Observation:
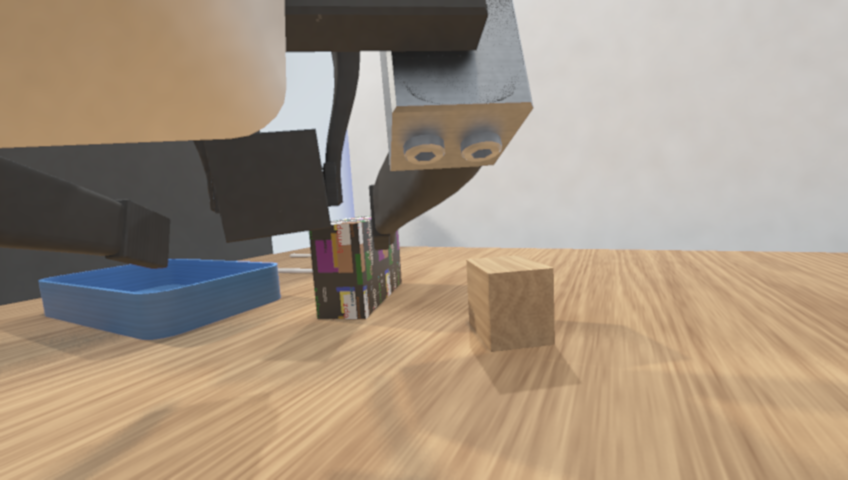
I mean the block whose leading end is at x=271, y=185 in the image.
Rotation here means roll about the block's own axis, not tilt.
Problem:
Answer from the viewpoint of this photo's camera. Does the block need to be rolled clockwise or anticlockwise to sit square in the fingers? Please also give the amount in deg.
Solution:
4° clockwise
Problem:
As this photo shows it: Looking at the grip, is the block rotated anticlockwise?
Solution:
yes
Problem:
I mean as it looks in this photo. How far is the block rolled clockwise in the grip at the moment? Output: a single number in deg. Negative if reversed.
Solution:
-4
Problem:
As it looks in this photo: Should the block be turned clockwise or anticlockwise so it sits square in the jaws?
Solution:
clockwise
